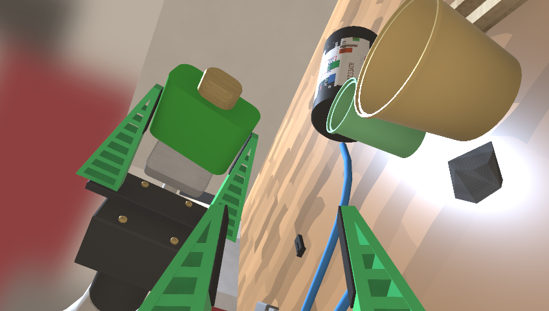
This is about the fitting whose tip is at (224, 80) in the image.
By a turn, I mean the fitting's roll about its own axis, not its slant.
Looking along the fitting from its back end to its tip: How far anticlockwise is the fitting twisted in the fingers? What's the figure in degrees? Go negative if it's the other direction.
10

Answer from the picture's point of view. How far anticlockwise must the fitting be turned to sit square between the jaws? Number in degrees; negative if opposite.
10
